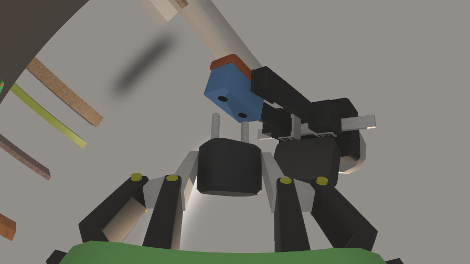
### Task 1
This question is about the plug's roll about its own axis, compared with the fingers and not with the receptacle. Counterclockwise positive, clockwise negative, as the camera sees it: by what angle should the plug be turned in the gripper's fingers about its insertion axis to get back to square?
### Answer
31.2°
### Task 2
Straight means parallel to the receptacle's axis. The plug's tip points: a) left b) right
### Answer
a
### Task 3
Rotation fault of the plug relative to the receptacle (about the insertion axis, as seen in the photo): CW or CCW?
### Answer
CCW
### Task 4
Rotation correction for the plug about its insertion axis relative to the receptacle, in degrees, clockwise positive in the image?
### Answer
+20.0
